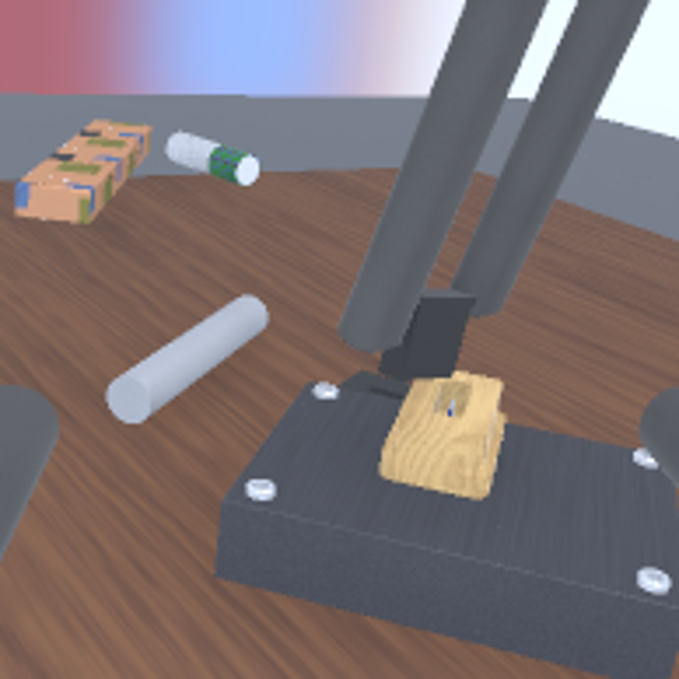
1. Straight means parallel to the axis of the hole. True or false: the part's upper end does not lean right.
false
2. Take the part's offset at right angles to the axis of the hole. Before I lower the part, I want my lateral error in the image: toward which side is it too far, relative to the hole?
The left.
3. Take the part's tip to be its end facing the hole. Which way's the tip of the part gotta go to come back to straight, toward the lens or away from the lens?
Away
